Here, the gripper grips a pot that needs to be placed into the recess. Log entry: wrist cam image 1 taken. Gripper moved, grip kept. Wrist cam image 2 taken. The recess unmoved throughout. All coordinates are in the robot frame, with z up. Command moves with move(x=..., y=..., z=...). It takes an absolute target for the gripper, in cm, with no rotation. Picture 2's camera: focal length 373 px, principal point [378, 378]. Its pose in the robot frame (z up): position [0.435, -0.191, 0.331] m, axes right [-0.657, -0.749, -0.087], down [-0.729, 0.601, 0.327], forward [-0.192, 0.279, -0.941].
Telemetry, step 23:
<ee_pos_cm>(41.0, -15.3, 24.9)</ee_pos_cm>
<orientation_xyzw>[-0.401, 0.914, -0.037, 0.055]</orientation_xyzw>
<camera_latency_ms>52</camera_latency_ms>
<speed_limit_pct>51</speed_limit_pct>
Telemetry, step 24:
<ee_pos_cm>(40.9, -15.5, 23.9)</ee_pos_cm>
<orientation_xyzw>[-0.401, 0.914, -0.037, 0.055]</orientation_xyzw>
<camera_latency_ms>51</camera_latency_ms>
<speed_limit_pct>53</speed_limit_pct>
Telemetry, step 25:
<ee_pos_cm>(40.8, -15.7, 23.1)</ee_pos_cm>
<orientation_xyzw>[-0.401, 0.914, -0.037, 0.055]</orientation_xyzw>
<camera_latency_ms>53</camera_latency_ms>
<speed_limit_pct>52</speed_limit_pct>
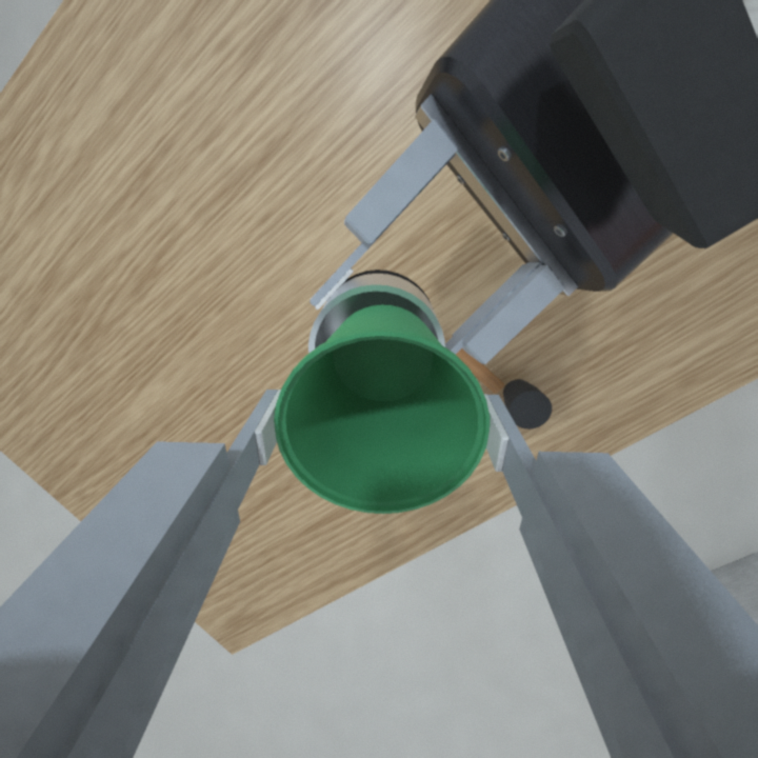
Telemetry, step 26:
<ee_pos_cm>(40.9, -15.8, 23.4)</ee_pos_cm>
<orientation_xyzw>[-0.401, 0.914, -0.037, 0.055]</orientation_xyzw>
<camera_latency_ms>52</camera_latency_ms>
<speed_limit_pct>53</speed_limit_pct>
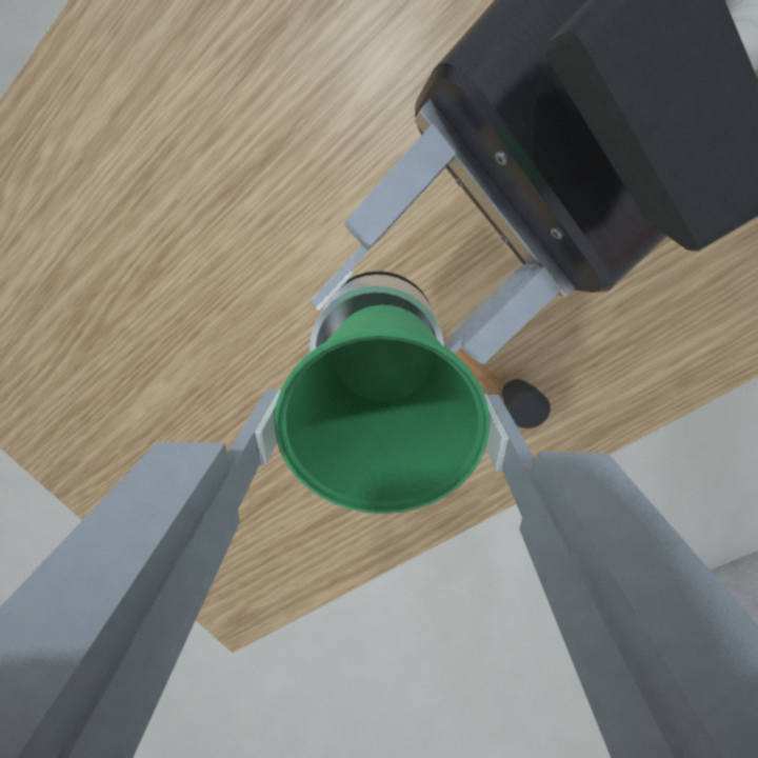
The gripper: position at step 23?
(41.0, -15.3, 24.9)
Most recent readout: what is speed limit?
53%
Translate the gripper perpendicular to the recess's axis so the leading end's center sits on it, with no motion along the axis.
move(x=41.1, y=-15.6, z=23.4)
